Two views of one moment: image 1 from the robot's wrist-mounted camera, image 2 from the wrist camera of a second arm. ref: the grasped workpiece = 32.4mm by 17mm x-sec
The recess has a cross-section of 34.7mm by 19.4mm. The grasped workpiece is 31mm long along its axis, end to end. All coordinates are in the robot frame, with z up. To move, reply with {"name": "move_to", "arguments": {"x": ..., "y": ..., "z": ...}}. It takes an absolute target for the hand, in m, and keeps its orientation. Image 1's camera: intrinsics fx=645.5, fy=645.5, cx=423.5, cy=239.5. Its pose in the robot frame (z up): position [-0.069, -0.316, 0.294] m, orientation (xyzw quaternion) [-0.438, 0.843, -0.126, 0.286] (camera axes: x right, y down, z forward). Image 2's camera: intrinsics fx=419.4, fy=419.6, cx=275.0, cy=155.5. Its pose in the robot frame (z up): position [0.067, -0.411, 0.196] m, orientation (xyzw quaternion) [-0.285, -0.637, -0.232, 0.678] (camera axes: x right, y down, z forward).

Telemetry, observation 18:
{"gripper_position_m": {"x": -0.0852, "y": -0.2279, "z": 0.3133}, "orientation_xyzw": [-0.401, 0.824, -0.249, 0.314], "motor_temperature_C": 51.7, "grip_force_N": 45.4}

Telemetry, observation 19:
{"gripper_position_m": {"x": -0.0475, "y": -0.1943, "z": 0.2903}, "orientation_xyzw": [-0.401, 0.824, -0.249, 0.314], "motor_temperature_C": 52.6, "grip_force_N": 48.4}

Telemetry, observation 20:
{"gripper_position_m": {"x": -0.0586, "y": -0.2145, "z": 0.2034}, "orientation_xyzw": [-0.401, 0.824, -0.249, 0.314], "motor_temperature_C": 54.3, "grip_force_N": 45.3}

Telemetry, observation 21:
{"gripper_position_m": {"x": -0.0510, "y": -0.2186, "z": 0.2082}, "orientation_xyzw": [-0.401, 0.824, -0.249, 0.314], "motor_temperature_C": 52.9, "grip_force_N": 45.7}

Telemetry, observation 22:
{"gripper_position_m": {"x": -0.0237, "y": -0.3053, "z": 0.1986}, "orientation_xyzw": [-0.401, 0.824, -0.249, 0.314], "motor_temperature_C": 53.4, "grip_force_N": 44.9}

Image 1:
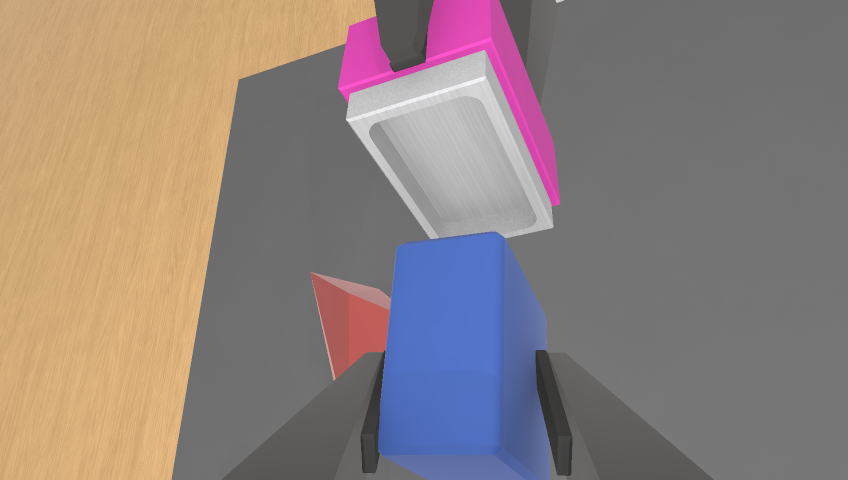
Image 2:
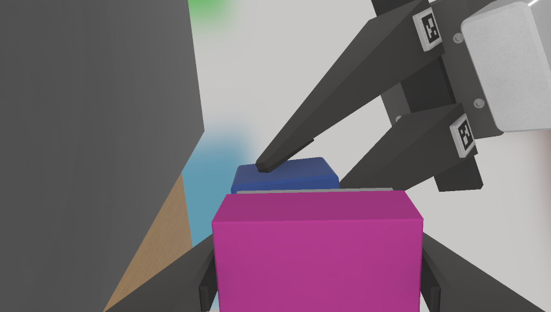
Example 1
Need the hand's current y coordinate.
-0.3053
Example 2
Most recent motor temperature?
53.4 C
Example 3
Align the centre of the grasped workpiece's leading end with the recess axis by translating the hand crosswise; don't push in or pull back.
{"name": "move_to", "arguments": {"x": -0.0225, "y": -0.3051, "z": 0.2063}}
